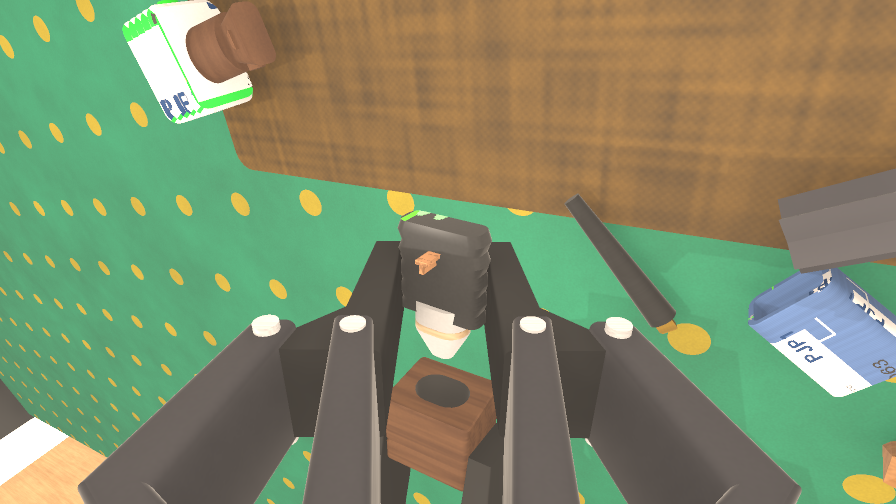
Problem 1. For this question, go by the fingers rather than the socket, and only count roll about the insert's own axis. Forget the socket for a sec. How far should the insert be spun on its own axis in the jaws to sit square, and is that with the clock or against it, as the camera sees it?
32 degrees against the clock
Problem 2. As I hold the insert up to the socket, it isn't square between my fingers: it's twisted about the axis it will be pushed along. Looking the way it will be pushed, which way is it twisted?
Clockwise
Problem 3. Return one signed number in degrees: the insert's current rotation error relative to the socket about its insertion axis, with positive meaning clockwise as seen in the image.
3
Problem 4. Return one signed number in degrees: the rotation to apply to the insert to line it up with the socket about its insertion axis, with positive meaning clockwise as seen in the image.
-3
